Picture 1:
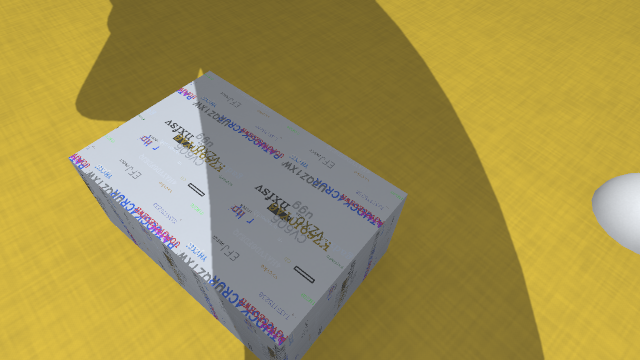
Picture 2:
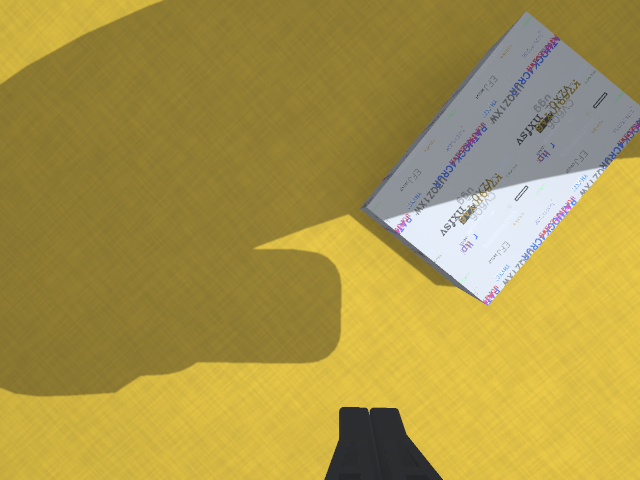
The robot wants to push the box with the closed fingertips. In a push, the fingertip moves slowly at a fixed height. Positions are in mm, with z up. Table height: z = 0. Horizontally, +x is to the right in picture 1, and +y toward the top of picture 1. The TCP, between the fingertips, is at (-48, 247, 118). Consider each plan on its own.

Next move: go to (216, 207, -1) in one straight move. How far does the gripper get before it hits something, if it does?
About 273 mm

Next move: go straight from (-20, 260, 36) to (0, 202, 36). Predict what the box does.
It slides, and turns counterclockwise by about 10° (seen from above).

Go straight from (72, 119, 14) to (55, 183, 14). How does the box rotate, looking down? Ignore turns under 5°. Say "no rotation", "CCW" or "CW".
CCW

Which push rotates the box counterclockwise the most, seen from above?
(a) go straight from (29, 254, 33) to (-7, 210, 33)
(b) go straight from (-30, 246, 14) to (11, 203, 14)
(a)

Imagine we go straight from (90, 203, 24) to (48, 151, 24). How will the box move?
It slides, and turns clockwise by about 40° (seen from above).

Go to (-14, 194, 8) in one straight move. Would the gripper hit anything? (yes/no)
yes

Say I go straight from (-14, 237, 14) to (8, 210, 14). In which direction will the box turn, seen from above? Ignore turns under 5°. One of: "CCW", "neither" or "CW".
neither

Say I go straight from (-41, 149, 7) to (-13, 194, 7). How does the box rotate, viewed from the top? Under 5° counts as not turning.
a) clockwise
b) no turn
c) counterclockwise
a

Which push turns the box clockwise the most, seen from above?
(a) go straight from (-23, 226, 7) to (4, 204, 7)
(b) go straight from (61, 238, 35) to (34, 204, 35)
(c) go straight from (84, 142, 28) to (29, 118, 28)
(c)

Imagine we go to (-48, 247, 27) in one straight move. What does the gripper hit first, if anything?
Nothing

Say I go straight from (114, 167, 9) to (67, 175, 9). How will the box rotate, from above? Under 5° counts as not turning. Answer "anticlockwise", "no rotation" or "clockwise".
no rotation

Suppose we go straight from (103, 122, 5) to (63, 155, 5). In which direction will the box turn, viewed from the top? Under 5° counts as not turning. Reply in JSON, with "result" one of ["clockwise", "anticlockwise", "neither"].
{"result": "neither"}

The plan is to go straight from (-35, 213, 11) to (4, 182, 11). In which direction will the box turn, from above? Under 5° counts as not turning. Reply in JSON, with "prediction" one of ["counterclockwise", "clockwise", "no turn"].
{"prediction": "counterclockwise"}

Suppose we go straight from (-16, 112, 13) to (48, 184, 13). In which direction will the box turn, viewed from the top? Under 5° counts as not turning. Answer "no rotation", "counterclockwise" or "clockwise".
counterclockwise
